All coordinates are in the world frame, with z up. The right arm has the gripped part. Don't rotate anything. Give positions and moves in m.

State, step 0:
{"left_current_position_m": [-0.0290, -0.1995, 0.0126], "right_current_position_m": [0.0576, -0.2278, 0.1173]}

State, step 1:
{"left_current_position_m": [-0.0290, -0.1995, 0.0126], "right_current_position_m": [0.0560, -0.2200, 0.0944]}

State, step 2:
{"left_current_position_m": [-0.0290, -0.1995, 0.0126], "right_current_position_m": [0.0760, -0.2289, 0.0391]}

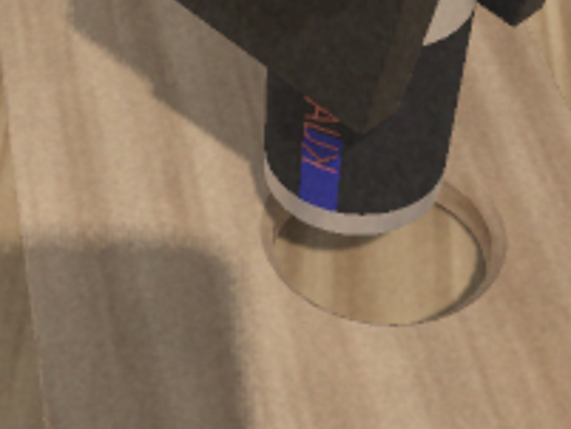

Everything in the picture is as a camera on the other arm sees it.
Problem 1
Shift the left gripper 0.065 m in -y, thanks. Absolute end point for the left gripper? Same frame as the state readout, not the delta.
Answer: [-0.0290, -0.2645, 0.0126]
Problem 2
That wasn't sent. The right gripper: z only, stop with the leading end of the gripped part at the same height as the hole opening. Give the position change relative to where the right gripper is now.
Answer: [0.0000, 0.0000, -0.0057]
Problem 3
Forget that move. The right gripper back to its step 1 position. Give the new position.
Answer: [0.0560, -0.2200, 0.0944]
